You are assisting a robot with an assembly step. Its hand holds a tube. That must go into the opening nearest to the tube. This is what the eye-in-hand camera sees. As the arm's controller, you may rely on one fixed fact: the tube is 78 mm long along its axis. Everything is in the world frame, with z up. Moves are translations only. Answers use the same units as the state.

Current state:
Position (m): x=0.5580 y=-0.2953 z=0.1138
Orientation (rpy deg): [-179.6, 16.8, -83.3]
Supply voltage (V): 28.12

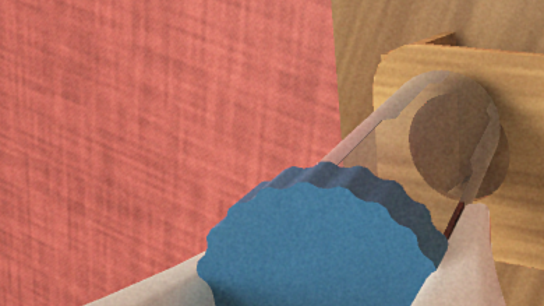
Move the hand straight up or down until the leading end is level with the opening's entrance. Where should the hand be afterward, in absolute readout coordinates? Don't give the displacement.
x=0.5580 y=-0.2953 z=0.1080
